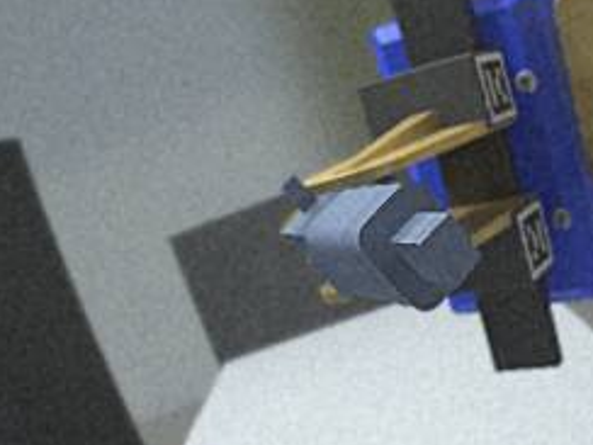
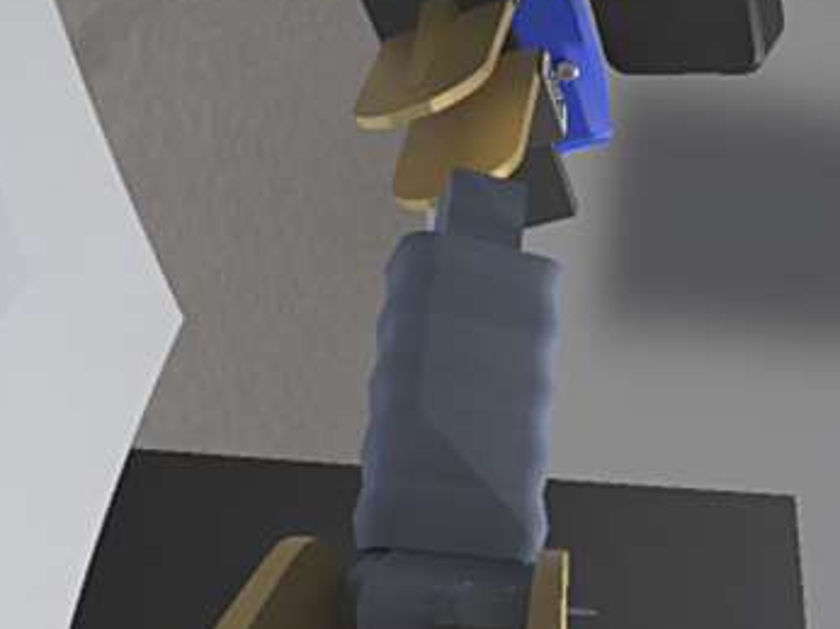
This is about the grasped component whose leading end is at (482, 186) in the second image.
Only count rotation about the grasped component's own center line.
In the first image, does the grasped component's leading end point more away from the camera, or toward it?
Toward

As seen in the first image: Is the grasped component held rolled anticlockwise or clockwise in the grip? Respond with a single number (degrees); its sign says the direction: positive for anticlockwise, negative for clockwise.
+25.5

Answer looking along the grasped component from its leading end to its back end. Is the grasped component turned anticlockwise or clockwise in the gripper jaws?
Anticlockwise

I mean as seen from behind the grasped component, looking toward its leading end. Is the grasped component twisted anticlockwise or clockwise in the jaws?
Clockwise
